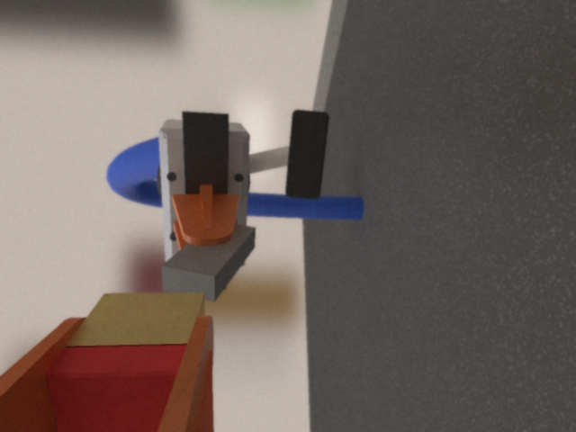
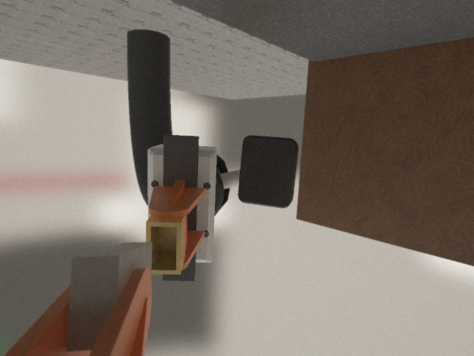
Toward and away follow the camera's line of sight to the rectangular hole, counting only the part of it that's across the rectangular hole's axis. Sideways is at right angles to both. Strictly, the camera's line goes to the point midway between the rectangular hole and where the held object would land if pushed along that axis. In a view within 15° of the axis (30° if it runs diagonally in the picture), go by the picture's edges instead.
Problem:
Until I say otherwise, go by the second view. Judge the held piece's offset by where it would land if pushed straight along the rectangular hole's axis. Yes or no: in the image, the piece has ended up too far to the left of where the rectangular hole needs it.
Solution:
Yes
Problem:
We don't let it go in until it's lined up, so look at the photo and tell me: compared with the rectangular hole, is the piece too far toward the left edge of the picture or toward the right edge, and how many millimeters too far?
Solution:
Toward the left edge, 6 mm
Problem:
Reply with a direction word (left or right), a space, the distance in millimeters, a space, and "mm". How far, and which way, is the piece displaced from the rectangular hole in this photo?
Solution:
left 6 mm
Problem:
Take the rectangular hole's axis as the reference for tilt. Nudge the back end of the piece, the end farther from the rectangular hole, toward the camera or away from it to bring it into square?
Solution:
Away from it
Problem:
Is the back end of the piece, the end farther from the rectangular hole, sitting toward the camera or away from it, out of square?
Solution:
Toward the camera
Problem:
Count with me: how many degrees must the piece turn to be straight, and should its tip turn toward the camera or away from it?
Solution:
18 degrees, toward the camera.
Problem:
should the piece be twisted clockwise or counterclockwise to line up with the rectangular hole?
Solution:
clockwise
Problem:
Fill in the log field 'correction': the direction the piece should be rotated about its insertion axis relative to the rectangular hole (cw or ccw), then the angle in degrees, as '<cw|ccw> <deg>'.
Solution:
cw 2
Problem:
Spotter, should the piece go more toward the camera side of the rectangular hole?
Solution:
No
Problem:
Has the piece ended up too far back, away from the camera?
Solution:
No
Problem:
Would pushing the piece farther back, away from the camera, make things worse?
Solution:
No
